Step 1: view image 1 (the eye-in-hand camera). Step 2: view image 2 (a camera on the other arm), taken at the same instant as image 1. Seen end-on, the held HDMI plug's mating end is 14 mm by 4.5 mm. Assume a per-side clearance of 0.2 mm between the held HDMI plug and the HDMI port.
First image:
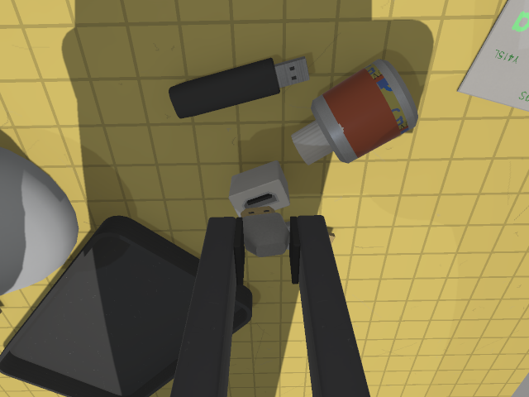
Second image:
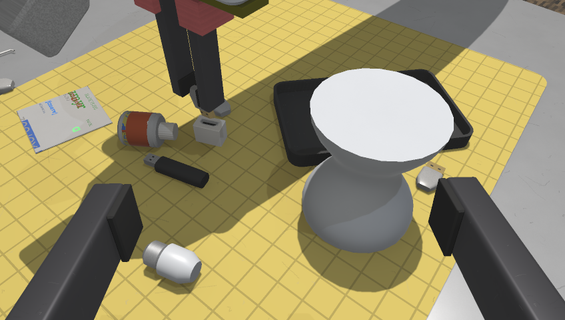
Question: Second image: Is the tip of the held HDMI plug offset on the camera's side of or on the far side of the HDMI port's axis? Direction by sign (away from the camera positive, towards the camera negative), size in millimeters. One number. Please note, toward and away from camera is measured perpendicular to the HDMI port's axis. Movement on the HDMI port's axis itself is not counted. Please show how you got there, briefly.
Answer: The second image: tip at [208, 115], HDMI port at [209, 122]
The first image: tip at [257, 211], HDMI port at [259, 201]
Let g be the gap along the axis, d the offset away from the second image's camera, and s the offset to the right in the second image
s ≈ 0.0 mm
In the second image it looks 5.8 mm out along the axis: 0.75 g + 0.66 d = 5.8
In the first image it looks -0.9 mm across the axis (right is positive): 0.8 d - 0.61 s = -0.9
Solving: g = 8.7 mm, d = -1.1 mm
So: -1.1
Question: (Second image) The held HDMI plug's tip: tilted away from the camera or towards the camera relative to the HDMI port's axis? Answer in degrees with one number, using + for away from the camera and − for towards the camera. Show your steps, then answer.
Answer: Tip at [208, 115]
20 mm back along its center line: [199, 96]
If it were straight, that would be at [204, 96]
The difference has a component of 1.1 px away from the camera
At about 0.8 px/mm, that's 1.1 / 0.8 = 1.4 mm
Its tail end leans asin(1.4 / 20) = 4° that way, so its tip points towards the camera
So: -4
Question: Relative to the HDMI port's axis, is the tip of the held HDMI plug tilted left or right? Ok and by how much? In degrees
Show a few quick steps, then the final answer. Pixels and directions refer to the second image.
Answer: Tip at [208, 115]
20 mm back along its center line: [199, 96]
If it were straight, that would be at [204, 96]
The difference has a component of 5.4 px left
At about 1.31 px/mm, that's 5.4 / 1.31 = 4.1 mm
Its tail end leans asin(4.1 / 20) = 12° that way, so its tip points right
So: 12° right
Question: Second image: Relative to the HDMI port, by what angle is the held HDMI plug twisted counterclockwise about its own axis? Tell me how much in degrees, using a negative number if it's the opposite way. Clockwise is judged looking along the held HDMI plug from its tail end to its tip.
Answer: -21
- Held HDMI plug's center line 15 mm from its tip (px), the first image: [264, 230]
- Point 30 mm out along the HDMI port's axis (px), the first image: [259, 247]
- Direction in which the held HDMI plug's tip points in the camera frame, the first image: [-0.19, -0.43, 0.88]
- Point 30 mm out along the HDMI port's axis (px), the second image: [204, 93]
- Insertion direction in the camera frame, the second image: [-0.02, 0.68, 0.74]
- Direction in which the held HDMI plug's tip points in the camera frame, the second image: [0.20, 0.68, 0.71]
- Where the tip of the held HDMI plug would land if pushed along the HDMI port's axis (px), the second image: [209, 123]
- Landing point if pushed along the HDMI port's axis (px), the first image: [257, 200]
